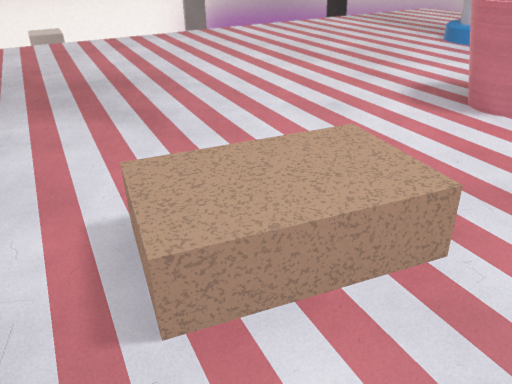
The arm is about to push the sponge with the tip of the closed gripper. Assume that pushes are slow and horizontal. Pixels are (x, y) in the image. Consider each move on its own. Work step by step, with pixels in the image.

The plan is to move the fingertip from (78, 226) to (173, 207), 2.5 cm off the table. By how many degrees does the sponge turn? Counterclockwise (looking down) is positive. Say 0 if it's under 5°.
Center of mass: (278, 208)
Looking along the push, its line passes 0.1 cm right of the center of mass.
That leaves almost no lever to turn it.
Answer: 0

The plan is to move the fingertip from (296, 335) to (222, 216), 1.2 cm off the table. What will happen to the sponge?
Center of mass: (278, 208)
Looking along the push, its line passes 2.0 cm left of the center of mass.
Pushing on the left turns it clockwise.
Answer: It slides, and turns clockwise by about 30° (seen from above).

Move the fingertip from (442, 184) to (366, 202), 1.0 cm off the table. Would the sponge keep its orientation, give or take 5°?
Center of mass: (278, 208)
Looking along the push, its line passes 0.3 cm left of the center of mass.
That leaves almost no lever to turn it.
Answer: Yes
